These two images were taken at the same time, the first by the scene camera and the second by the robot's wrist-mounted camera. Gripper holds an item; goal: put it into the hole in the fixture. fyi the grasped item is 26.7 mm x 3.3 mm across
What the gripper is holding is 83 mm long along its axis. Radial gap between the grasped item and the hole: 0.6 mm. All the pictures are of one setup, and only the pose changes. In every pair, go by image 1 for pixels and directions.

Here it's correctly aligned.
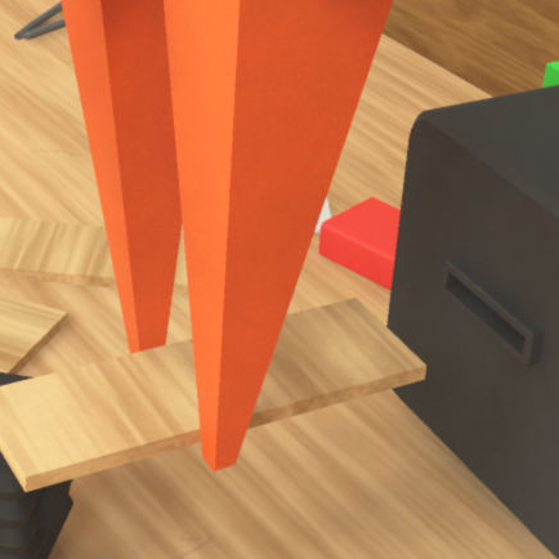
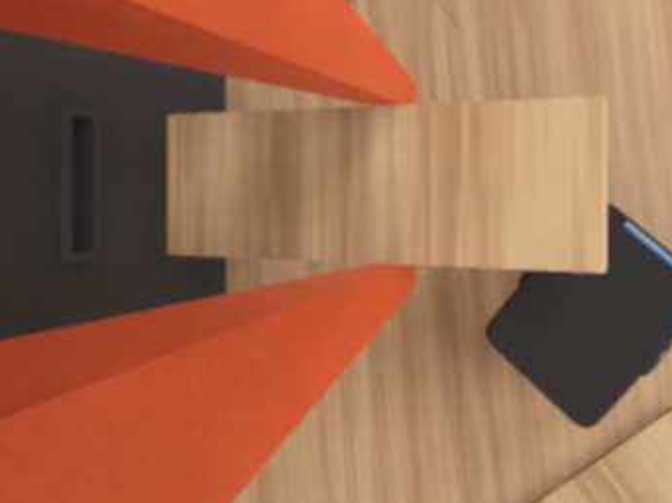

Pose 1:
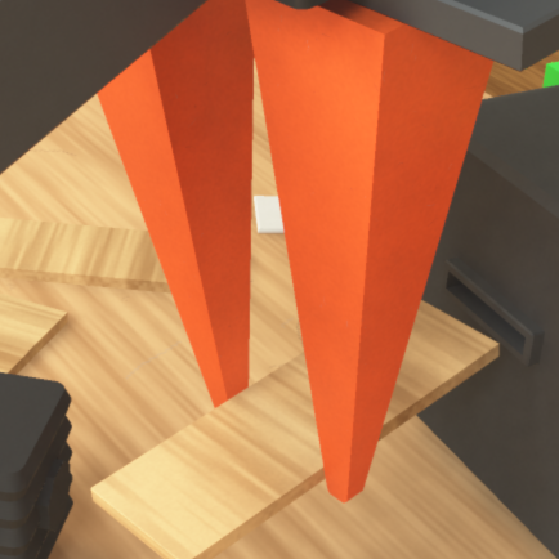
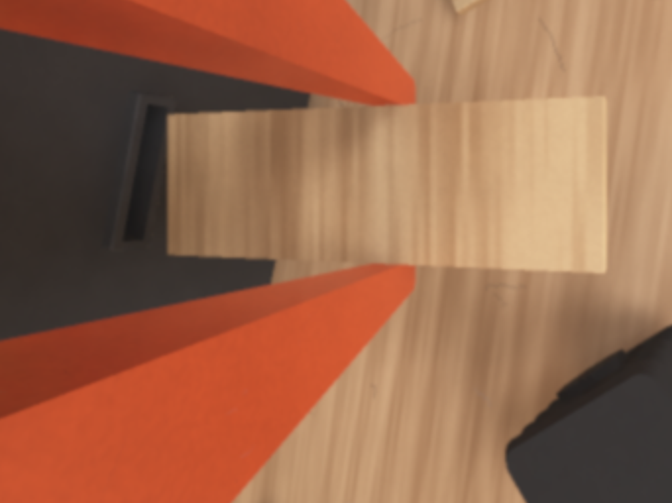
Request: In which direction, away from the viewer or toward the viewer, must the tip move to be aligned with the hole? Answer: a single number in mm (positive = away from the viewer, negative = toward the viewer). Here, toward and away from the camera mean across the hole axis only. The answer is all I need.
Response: 0.0
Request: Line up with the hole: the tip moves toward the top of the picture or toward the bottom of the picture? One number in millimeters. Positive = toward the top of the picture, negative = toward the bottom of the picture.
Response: 0.1
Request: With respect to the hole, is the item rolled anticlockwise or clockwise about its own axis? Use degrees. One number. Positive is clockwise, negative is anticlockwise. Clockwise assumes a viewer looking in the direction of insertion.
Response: 0
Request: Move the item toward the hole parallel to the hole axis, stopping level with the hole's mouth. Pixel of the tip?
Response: (484, 312)

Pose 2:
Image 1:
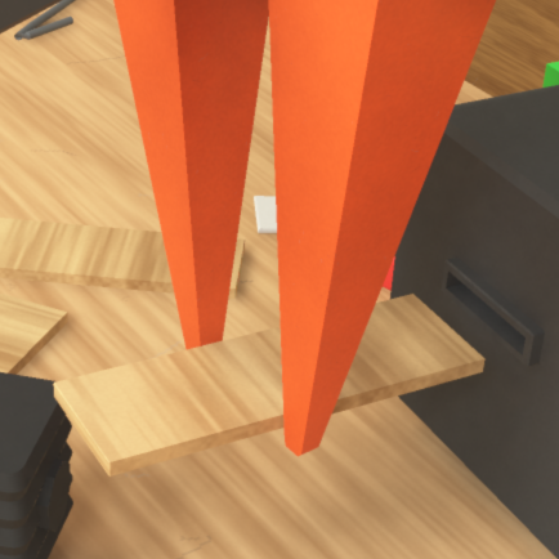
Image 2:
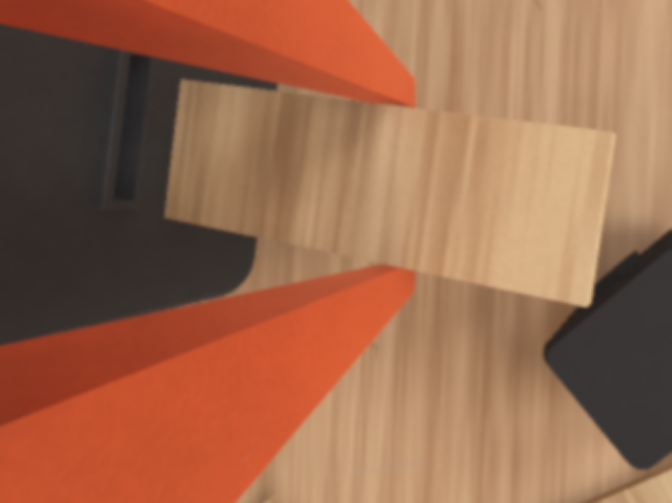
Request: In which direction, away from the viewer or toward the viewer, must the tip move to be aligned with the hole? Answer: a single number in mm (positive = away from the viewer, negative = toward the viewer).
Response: -5.4
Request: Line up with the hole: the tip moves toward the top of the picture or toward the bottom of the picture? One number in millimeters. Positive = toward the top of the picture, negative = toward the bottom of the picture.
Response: 2.0
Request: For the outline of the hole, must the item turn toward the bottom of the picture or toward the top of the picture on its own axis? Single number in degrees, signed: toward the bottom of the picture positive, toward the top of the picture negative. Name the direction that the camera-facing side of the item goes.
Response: 0
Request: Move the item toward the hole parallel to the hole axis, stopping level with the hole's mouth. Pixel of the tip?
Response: (473, 324)

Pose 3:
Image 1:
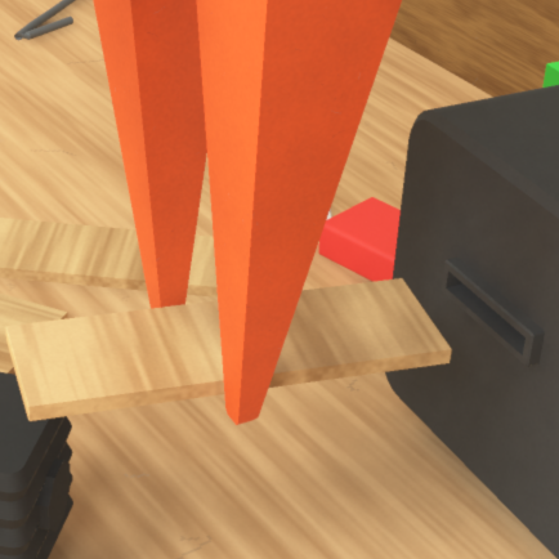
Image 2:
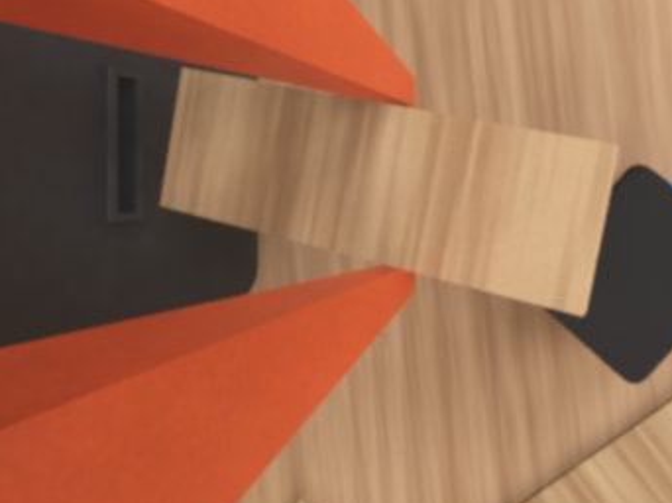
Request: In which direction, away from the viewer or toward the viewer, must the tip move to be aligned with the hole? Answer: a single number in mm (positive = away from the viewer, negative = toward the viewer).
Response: 2.7
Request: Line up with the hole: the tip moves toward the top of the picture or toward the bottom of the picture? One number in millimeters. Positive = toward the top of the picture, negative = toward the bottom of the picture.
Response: -1.7
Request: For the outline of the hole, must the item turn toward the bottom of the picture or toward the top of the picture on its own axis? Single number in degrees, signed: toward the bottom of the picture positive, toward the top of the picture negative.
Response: 0
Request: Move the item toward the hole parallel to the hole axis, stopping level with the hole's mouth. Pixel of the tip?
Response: (489, 302)
